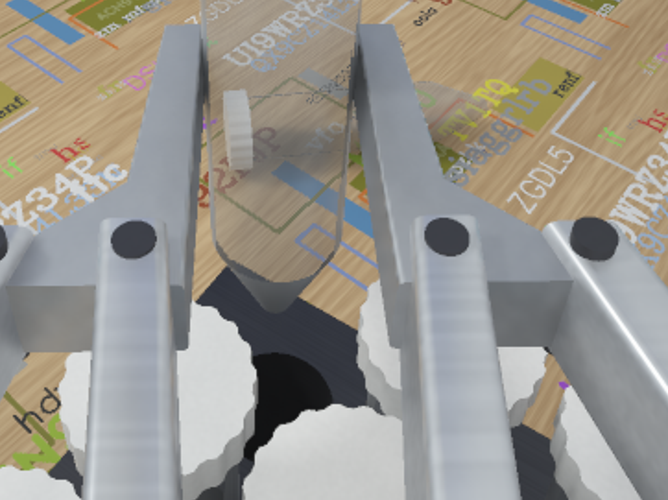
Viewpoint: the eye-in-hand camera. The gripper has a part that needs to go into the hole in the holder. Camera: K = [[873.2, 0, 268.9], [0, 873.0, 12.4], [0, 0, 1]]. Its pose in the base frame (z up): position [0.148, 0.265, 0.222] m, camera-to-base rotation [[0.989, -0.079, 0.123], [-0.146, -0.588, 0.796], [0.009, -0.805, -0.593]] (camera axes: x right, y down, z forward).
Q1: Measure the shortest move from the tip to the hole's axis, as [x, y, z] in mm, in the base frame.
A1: [-0.2, -3.1, 0.0]
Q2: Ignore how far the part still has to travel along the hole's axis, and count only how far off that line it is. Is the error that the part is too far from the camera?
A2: Yes
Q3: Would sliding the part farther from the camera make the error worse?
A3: Yes
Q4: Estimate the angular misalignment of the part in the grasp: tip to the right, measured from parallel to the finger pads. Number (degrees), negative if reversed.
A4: 0.0
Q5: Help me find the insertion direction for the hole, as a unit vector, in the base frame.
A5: [0.00, 0.00, -1.00]
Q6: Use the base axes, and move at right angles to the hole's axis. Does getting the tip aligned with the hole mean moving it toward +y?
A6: no
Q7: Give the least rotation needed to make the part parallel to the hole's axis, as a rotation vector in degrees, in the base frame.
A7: [0, 0, 0]
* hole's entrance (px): [274, 406]
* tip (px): [275, 300]
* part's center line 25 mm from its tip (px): [277, 204]
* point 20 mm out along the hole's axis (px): [276, 346]
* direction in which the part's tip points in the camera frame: [-0.01, 0.81, 0.59]
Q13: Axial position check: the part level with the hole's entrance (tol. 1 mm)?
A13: no
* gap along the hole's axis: 29.4 mm
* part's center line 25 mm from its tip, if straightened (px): [277, 204]
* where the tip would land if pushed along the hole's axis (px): [273, 391]
